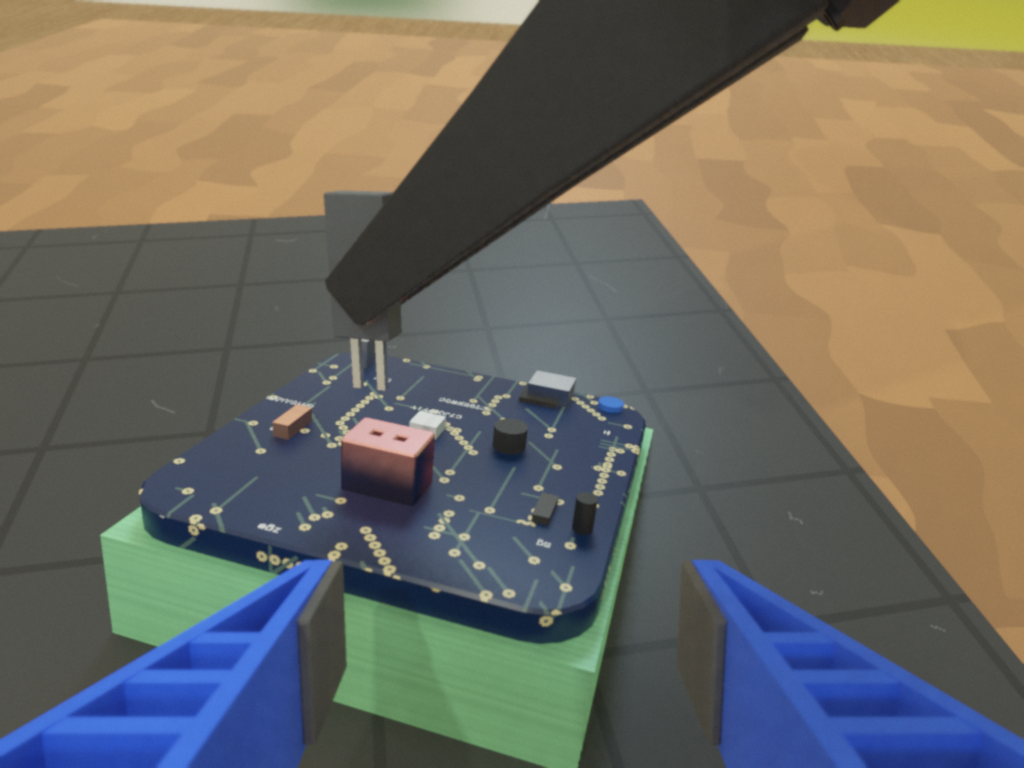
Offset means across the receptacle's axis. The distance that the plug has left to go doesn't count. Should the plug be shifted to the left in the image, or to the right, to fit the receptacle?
It should be shifted to the right.

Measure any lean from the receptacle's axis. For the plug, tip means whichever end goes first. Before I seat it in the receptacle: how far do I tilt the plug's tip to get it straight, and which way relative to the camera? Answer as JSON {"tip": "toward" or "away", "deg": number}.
{"tip": "away", "deg": 6}

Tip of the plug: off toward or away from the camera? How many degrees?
Toward, 6°

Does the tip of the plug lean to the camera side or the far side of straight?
It leans to the camera side, by 6°.

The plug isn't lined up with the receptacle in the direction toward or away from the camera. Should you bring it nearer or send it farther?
Nearer

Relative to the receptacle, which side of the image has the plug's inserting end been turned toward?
Right
